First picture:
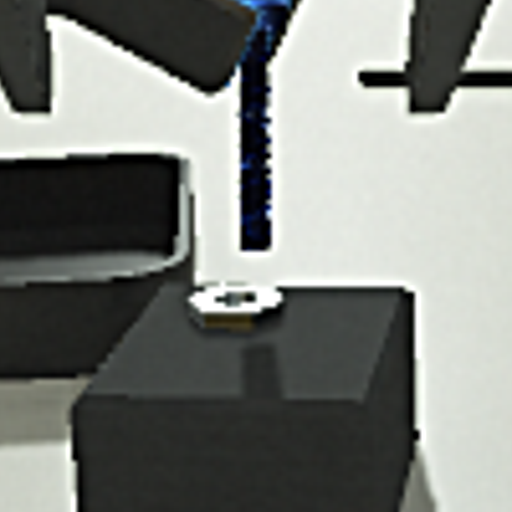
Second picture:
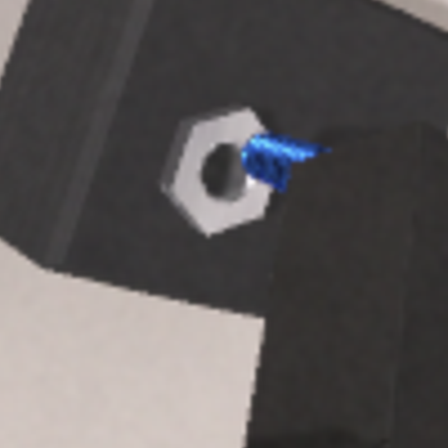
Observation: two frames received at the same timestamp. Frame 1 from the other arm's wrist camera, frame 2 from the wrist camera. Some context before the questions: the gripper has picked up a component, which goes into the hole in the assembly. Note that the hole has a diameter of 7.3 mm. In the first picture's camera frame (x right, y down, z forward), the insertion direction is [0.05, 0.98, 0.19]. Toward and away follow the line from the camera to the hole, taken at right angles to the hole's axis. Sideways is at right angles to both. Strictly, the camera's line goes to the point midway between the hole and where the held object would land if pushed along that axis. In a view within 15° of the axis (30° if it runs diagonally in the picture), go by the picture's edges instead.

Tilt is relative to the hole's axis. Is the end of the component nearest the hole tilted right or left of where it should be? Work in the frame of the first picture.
left
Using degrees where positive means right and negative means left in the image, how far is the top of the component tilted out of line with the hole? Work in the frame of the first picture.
2.5°
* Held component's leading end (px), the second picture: [262, 156]
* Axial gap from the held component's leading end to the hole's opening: 8.2 mm
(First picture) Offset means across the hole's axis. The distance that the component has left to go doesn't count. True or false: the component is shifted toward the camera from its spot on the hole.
False
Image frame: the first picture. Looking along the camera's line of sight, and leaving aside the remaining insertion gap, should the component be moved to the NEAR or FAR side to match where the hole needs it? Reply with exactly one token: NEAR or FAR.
NEAR
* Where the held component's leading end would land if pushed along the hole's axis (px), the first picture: [257, 294]
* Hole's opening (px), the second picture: [228, 172]
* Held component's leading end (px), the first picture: [255, 248]
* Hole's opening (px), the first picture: [236, 298]
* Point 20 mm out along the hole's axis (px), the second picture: [332, 212]
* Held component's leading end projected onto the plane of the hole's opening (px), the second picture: [222, 141]
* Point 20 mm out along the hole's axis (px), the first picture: [229, 184]
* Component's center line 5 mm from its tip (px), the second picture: [284, 163]
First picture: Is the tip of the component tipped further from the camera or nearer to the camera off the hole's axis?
Nearer
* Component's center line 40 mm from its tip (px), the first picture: [253, 11]
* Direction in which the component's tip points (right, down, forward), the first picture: [0.01, 1.00, 0.09]
